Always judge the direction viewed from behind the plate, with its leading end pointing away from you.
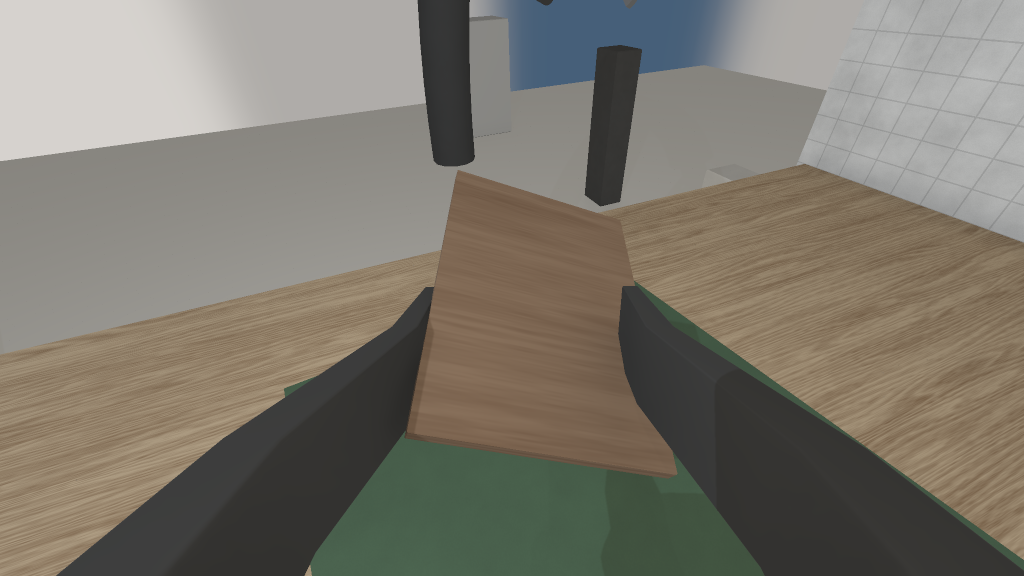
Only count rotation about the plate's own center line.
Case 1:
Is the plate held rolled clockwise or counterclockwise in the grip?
clockwise

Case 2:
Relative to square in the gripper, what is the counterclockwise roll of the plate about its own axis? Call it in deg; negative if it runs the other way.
-21

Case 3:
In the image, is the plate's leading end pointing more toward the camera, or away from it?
away
